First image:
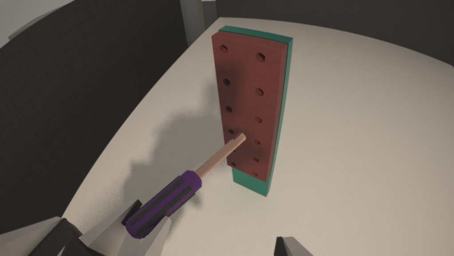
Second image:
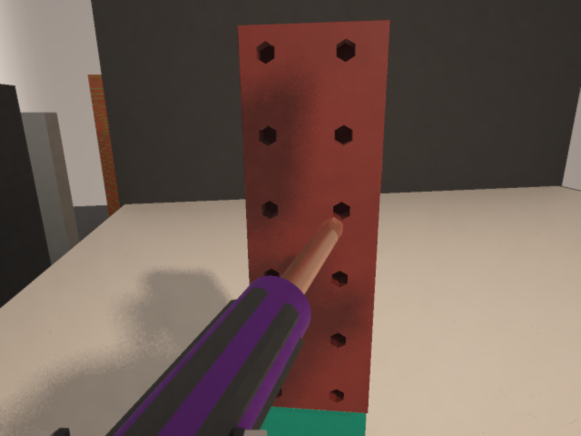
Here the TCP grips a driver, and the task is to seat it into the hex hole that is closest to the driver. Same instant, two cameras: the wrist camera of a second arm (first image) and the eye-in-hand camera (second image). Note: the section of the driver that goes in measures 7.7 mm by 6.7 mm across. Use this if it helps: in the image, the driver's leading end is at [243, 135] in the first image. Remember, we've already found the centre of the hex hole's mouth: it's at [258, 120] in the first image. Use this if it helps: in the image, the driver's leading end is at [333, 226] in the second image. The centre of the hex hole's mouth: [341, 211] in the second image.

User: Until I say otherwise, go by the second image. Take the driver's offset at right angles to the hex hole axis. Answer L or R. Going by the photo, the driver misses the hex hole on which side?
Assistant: L

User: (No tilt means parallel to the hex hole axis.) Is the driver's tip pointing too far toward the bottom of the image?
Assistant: No

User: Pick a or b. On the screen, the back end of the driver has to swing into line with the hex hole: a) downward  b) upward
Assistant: b
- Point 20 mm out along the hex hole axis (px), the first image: [247, 135]
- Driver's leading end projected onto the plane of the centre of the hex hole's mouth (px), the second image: [333, 211]
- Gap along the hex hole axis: 22 mm
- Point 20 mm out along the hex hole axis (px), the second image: [342, 225]
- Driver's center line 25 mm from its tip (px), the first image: [221, 154]
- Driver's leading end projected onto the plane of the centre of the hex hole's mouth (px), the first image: [254, 118]

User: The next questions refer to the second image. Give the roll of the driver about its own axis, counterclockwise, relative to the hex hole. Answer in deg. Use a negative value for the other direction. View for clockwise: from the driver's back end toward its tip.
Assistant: -0.5
